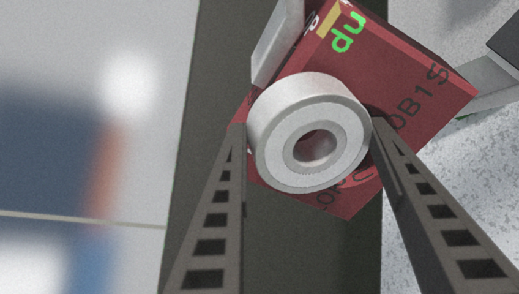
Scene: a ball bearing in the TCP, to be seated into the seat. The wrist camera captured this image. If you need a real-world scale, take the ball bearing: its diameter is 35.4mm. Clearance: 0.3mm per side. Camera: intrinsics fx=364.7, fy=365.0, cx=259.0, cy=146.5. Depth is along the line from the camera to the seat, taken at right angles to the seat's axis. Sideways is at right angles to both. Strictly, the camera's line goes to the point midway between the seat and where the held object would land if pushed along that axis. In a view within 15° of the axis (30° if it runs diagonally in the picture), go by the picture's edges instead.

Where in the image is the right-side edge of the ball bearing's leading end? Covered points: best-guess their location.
(352, 101)
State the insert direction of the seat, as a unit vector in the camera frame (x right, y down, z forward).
[-0.04, -0.59, 0.81]
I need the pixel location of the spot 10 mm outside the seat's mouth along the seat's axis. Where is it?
(351, 167)
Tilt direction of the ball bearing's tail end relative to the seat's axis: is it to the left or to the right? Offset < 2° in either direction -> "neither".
Right
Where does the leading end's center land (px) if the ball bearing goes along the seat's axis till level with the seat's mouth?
(298, 115)
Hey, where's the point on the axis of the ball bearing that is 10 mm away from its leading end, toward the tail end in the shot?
(311, 142)
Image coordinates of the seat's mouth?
(344, 148)
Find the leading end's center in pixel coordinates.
(300, 124)
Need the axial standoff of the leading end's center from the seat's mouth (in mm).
5.3 mm
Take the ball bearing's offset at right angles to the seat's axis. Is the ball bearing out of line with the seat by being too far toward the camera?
Yes
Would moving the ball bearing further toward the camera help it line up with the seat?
No
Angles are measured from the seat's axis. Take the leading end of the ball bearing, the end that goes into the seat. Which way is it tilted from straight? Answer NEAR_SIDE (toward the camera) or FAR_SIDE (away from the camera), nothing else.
NEAR_SIDE
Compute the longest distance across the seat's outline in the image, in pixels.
105 px
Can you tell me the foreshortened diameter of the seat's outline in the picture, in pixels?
80 px
